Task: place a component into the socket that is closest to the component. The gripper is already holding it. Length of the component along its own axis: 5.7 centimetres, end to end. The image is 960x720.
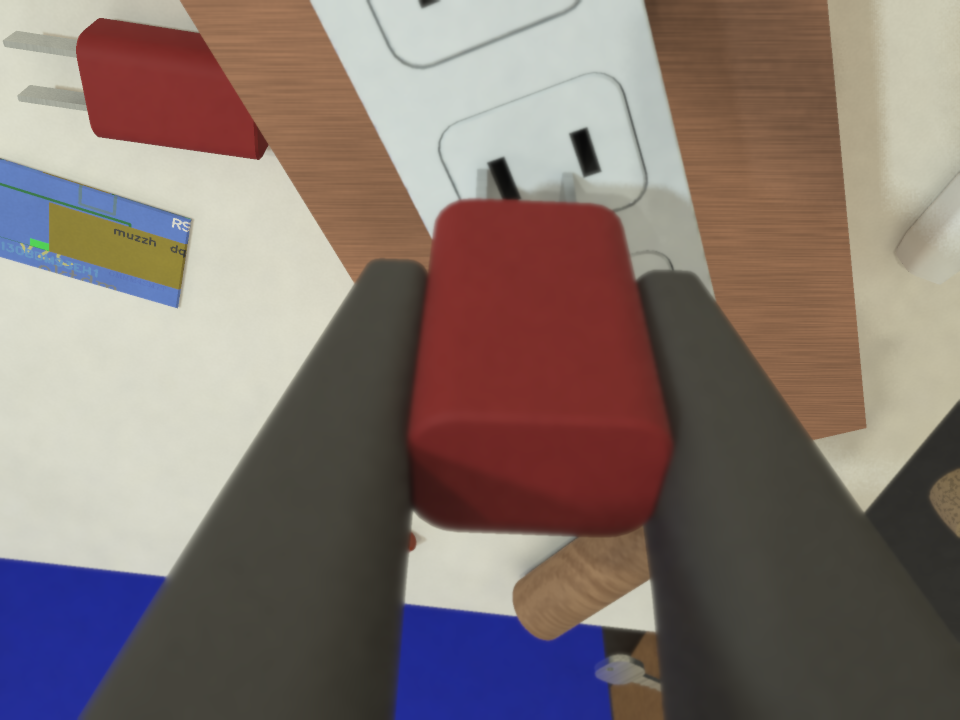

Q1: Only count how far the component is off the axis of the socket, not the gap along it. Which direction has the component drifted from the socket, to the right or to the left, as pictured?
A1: It has drifted to the left.
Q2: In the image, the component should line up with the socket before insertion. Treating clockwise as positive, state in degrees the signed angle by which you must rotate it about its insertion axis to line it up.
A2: -24°
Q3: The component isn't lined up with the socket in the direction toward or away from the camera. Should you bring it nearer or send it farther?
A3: Nearer
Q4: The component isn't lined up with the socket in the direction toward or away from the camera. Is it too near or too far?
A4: Too far
